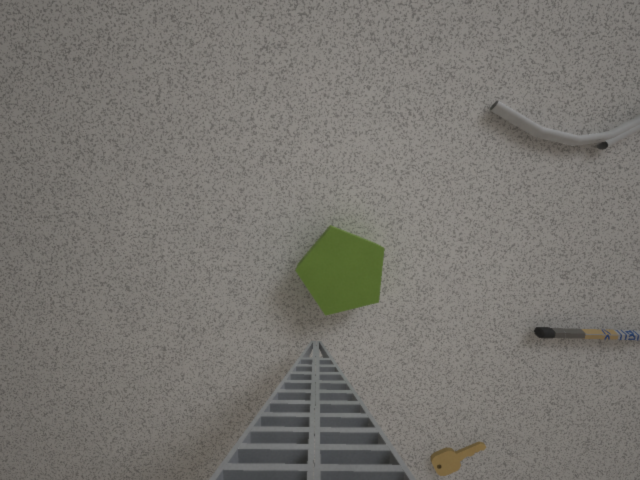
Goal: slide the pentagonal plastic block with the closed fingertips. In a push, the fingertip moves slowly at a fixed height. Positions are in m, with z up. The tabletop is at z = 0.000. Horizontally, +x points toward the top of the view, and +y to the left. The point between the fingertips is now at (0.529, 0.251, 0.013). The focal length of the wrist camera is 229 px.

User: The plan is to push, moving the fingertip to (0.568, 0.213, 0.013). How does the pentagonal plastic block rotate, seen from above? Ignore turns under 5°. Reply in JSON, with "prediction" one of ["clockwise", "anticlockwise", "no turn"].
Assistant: {"prediction": "anticlockwise"}

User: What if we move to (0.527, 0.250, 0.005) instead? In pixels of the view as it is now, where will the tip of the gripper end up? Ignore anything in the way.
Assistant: (316, 340)

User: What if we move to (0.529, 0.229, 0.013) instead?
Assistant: (347, 343)

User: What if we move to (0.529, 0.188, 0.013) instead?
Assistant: (406, 343)

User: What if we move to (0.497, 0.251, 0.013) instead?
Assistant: (316, 385)

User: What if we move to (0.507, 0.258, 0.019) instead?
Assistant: (306, 378)

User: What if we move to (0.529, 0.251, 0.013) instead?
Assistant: (316, 343)
